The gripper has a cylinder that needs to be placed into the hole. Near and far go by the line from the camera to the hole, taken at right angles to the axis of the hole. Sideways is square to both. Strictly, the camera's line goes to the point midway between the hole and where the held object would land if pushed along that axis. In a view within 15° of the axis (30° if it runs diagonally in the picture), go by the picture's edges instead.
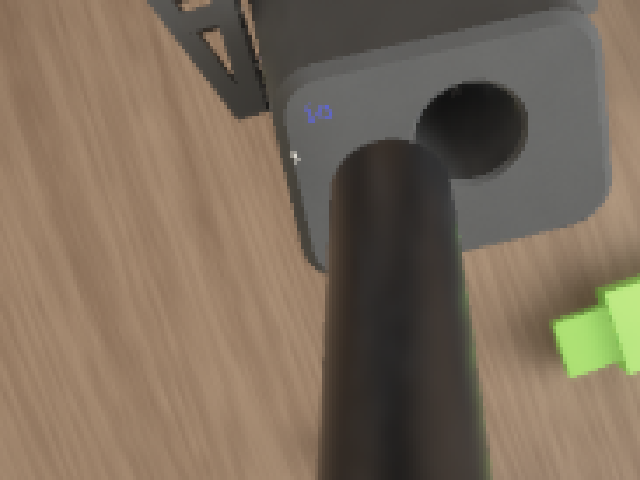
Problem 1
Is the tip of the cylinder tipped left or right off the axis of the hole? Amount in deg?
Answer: Right, 6°
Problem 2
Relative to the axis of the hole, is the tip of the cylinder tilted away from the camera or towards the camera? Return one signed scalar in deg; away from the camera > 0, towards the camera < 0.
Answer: 8
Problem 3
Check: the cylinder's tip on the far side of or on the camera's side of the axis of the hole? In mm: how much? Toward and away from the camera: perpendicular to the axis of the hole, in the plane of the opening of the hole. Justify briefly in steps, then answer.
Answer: Tip at (390, 190), hole at (470, 134)
Gap along the axis ≈ 17.6 mm
Pushed straight in, it lands at (367, 121)
Its miss has a component of 50.6 px towards the camera
Scale that way ≈ 6.28 px/mm
Offset = 50.6 / 6.28 = 8.1 mm
Final answer: Camera's side, 8.1 mm
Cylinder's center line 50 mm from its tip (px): (402, 445)
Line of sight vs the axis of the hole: 33°
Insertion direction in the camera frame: [-0.03, -0.43, 0.90]
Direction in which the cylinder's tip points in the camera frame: [0.12, -0.35, 0.93]
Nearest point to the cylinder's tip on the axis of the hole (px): (502, 202)
